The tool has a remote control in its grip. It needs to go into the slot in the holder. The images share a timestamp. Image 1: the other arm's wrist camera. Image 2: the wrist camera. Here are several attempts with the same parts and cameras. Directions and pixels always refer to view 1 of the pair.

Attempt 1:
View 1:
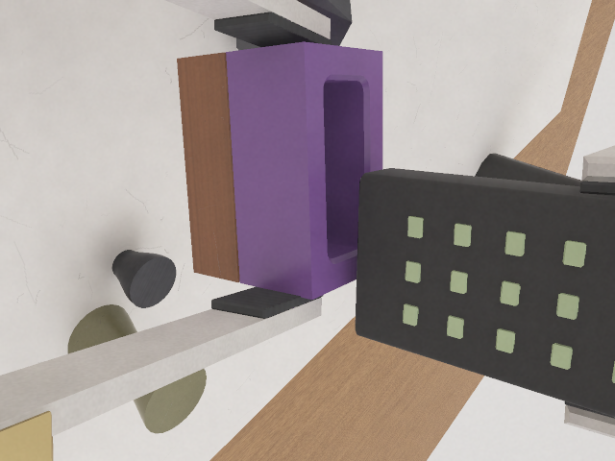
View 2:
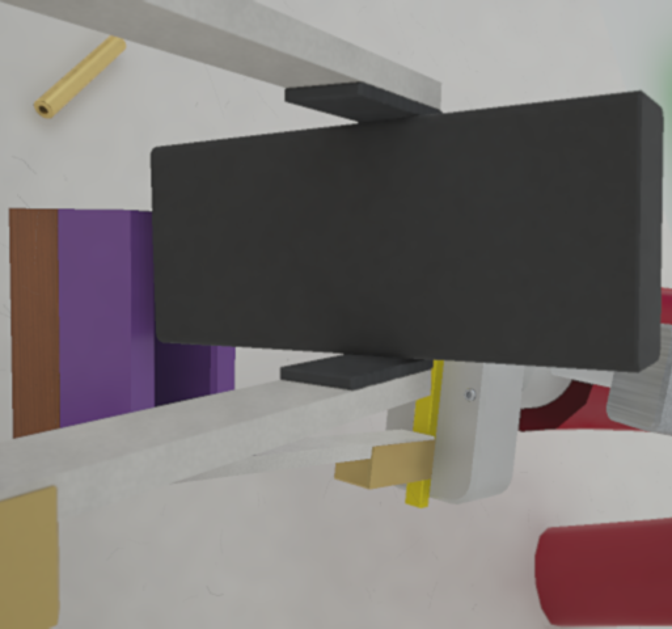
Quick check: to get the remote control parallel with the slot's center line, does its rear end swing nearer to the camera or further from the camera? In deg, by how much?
nearer, 0.7 degrees

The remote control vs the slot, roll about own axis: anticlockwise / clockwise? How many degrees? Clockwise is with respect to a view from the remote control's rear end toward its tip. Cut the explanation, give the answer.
0.0 degrees

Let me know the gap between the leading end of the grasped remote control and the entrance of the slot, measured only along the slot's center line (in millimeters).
3.9 mm

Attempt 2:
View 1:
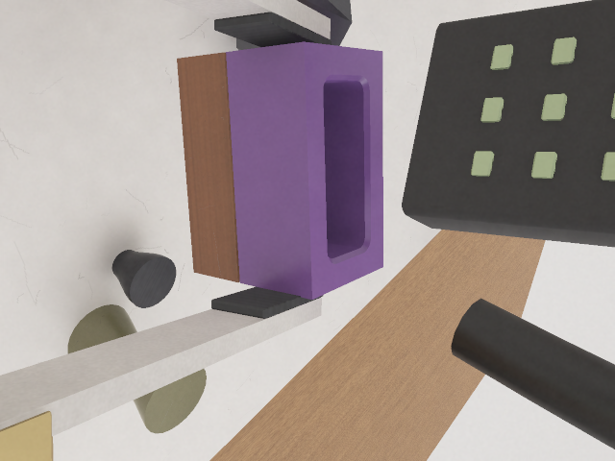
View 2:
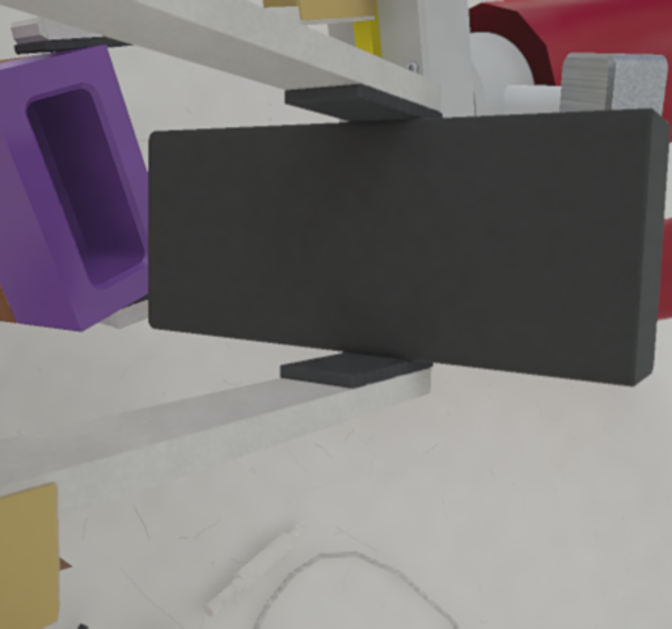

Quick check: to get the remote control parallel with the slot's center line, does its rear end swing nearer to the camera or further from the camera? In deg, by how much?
further, 1.4 degrees

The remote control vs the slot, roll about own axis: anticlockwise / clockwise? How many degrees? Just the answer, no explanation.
clockwise, 23.2 degrees

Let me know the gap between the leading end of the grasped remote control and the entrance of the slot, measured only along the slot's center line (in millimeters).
24.4 mm
